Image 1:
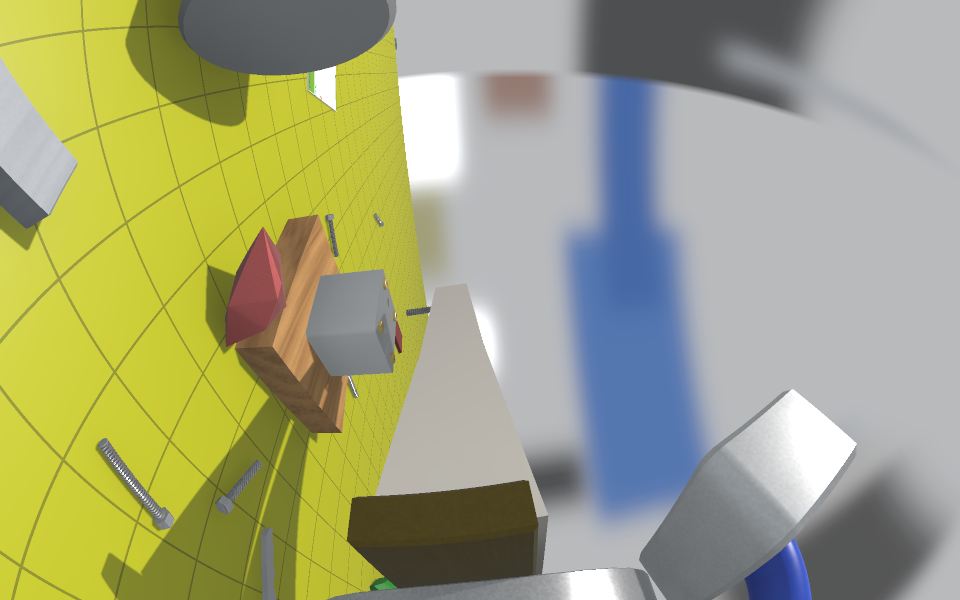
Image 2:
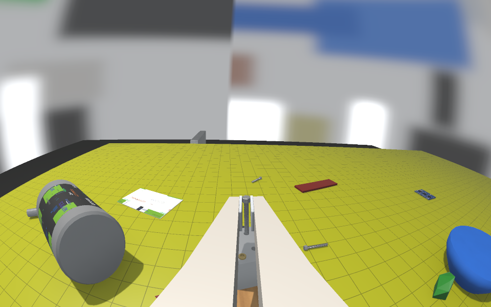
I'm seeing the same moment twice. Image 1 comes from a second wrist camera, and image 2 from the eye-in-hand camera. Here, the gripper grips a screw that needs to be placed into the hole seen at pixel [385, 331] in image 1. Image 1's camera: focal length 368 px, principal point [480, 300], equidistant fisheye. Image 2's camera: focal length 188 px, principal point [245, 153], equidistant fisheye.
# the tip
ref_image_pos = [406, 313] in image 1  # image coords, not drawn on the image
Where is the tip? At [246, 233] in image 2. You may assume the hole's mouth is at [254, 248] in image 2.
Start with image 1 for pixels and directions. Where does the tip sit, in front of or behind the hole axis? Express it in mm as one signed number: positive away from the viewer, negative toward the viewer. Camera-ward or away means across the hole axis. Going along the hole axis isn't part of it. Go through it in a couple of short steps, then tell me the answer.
Image 1: tip at [406, 313], hole at [385, 331]
Image 2: tip at [246, 233], hole at [254, 248]
Let g be the gap along the axis, d the offset away from image 1's camera, and s the offset downward in image 1
s ≈ -6.9 mm
In image 1 it looks 9.4 mm out along the axis: 0.98 g + 0.21 d = 9.4
In image 2 it looks 9.6 mm out along the axis: 0.72 g + 0.61 d - 0.31 s = 9.6
Solving: g = 9.3 mm, d = 1.2 mm
Final answer: 1.2
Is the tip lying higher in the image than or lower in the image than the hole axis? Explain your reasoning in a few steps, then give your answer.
Tip at [406, 313], hole at [385, 331]
Gap along the axis ≈ 9.4 mm
Pushed straight in, it lands at [384, 314]
Its miss has a component of 16.5 px toward the top of the picture
Scale that way ≈ 2.39 px/mm
Offset = 16.5 / 2.39 = 6.9 mm
Final answer: higher
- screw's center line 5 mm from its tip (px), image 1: [418, 311]
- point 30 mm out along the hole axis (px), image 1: [456, 325]
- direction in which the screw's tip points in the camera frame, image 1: [-0.99, 0.14, -0.03]
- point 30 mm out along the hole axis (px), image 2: [257, 210]
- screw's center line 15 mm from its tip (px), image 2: [246, 213]
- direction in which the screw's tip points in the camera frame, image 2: [0.01, 0.97, 0.24]
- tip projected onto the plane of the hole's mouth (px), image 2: [246, 243]
